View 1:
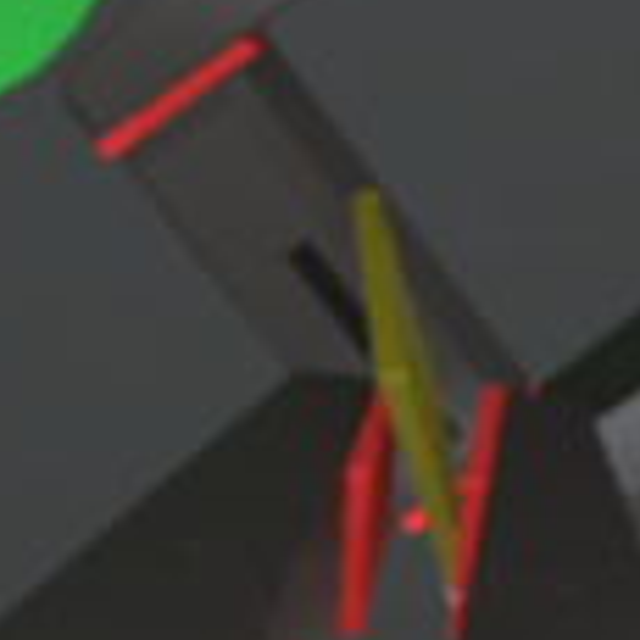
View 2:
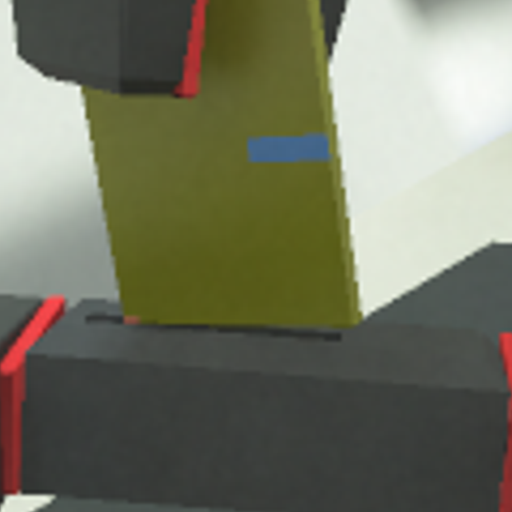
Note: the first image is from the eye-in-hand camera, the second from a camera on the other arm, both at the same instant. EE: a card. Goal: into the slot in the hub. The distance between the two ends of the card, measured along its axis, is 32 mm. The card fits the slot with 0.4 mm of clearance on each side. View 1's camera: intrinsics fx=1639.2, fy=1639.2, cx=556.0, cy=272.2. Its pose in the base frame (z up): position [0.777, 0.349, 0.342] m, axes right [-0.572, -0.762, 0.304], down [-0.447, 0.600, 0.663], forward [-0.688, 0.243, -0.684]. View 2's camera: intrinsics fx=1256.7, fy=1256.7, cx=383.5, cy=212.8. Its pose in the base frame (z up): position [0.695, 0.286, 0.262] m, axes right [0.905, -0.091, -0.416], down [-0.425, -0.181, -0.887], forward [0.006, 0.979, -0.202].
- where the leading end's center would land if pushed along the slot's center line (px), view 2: (238, 344)
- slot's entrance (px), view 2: (214, 327)
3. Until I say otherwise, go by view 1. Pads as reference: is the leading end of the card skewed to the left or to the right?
left
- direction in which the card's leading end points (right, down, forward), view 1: [-0.17, -0.46, 0.87]
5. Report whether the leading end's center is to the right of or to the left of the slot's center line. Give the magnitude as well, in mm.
right, 1 mm
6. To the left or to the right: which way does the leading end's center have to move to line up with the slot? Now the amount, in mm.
left, 1 mm
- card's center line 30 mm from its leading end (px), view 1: (431, 489)
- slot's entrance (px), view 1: (375, 347)
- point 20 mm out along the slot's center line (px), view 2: (226, 123)
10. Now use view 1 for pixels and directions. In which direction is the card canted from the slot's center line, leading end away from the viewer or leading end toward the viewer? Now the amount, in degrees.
toward, 4°
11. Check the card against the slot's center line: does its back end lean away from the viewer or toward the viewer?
away
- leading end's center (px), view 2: (239, 322)
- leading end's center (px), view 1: (399, 302)
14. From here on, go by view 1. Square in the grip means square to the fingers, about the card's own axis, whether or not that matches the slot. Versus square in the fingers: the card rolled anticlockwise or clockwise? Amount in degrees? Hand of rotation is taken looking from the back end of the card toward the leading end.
anticlockwise, 18°
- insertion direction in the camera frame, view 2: [-0.08, 0.98, 0.17]
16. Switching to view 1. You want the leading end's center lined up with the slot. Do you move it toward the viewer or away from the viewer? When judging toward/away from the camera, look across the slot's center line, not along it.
away
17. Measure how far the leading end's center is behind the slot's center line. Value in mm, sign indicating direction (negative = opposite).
-6
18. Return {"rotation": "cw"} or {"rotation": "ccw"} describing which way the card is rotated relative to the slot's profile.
{"rotation": "cw"}
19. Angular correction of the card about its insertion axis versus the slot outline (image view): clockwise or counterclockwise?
counterclockwise
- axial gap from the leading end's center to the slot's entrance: 2 mm
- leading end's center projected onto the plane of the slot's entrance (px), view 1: (401, 294)
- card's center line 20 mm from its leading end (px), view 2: (205, 111)
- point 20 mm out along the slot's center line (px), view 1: (347, 442)
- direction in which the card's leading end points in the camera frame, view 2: [0.12, 0.96, 0.25]
